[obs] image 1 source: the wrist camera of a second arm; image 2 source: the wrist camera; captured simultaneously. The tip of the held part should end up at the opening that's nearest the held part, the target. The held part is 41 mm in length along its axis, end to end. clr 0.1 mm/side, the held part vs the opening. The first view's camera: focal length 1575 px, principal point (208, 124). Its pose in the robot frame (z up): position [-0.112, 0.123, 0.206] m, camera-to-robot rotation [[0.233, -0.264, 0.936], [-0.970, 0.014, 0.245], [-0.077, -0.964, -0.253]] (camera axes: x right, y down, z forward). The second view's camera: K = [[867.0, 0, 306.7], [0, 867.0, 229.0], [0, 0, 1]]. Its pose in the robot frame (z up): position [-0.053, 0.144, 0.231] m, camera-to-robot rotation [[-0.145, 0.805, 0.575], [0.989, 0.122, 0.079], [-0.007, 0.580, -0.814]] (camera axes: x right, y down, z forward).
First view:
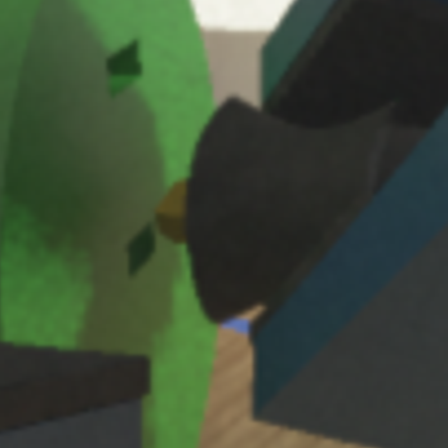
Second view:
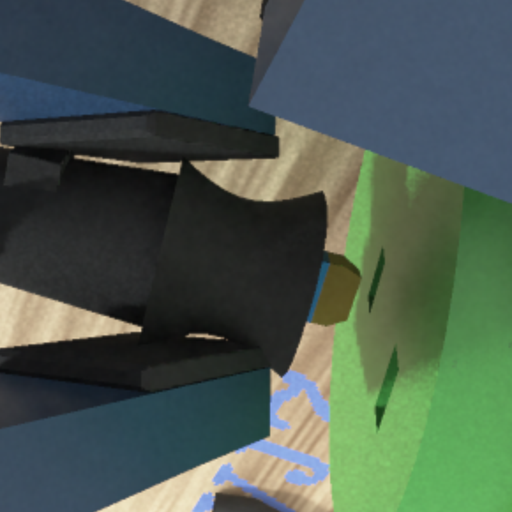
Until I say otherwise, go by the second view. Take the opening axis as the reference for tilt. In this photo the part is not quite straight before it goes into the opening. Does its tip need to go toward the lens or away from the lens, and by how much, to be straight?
Toward the lens, 4°
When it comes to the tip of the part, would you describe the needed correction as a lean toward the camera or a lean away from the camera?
Toward
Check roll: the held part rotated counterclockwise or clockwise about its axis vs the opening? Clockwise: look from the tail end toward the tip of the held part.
Counterclockwise
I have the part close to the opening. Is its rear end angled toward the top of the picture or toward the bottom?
Top
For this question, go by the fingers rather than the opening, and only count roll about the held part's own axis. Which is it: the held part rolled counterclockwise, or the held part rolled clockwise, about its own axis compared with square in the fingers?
Clockwise
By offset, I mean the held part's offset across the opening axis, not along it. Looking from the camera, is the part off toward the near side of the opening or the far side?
Near side
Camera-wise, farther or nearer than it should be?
Nearer
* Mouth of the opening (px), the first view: (141, 248)
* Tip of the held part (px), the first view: (166, 207)
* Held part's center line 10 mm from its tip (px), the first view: (292, 212)
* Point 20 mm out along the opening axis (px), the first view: (400, 253)
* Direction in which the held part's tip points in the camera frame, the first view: [-0.93, -0.02, 0.37]
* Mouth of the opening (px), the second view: (376, 279)
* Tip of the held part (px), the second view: (353, 295)
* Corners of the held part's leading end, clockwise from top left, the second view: (359, 269), (361, 278), (347, 320), (345, 310)
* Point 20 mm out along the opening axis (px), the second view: (166, 248)
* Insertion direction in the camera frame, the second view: [0.98, 0.15, 0.10]
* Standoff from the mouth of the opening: 2.5 mm
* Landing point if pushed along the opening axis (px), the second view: (380, 298)
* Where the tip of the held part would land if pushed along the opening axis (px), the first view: (134, 206)
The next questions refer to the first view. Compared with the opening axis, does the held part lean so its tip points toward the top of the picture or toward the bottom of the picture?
Up
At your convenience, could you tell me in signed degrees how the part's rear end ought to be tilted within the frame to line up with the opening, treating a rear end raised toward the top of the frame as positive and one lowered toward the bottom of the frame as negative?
+2°
